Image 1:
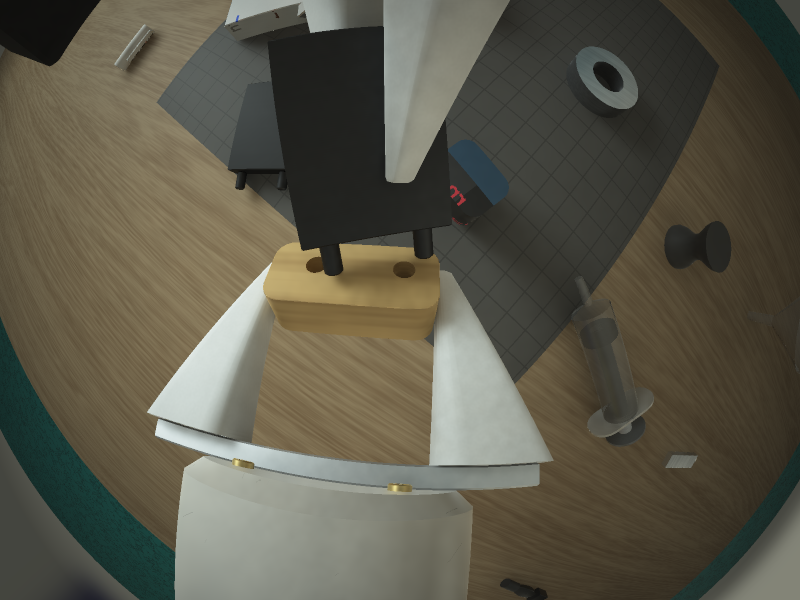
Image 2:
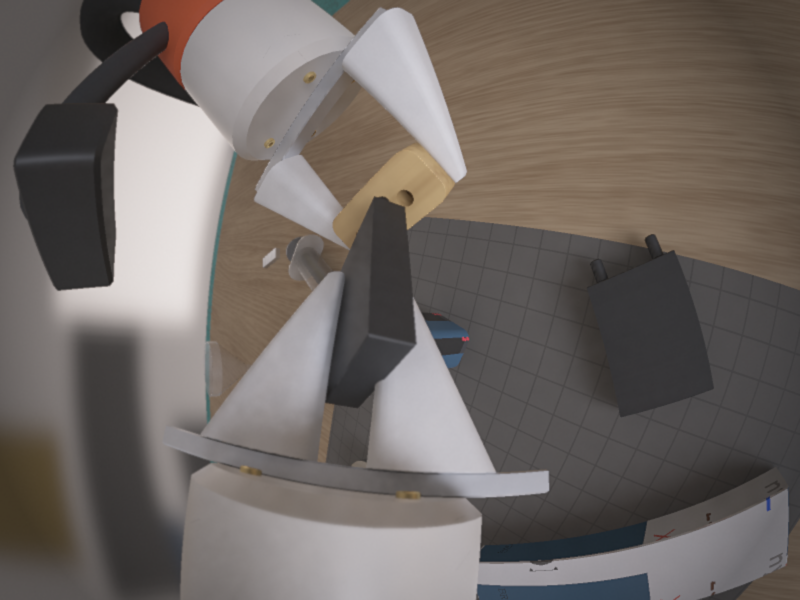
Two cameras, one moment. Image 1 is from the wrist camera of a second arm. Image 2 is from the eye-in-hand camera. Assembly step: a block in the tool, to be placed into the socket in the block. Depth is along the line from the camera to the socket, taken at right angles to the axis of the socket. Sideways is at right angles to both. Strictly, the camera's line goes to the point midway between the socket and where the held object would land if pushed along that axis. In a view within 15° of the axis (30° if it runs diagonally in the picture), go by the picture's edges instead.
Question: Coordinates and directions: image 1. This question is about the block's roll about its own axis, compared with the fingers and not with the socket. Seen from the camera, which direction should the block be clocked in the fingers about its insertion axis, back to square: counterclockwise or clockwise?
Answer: counterclockwise
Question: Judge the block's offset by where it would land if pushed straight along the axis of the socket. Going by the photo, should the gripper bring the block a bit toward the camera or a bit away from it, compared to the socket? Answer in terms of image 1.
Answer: A bit away from the camera, 1.7 mm.
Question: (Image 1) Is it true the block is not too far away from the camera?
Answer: Yes
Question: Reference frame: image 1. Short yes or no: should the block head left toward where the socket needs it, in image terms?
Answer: Yes
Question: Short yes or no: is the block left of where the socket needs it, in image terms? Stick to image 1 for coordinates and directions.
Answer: No
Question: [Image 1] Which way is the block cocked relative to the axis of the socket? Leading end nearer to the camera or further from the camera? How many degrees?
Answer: nearer, 24°
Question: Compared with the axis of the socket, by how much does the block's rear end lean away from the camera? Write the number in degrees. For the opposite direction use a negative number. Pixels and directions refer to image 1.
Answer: 24
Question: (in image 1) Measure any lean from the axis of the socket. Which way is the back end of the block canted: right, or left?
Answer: It's canted left.
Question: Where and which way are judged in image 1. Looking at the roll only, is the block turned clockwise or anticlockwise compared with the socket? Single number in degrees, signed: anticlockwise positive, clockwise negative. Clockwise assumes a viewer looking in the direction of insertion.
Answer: 17
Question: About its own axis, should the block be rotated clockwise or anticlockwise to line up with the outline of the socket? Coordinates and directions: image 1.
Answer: clockwise
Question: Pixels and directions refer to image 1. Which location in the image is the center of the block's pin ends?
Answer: (379, 264)
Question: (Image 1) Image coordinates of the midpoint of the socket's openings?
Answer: (359, 266)
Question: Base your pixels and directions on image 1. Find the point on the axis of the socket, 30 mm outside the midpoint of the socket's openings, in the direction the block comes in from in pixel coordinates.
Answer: (351, 173)
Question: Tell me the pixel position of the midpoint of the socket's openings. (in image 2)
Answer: (382, 218)
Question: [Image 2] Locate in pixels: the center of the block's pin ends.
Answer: (369, 228)
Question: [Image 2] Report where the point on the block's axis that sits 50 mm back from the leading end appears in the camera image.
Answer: (363, 342)
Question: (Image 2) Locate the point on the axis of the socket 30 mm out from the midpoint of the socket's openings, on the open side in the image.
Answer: (342, 259)
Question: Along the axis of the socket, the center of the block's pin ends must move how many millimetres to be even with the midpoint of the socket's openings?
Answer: 2.4 mm
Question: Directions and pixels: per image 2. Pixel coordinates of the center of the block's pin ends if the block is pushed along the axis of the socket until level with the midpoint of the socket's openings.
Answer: (371, 225)
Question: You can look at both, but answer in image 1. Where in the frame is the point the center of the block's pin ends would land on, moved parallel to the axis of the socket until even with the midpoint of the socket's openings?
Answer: (380, 270)
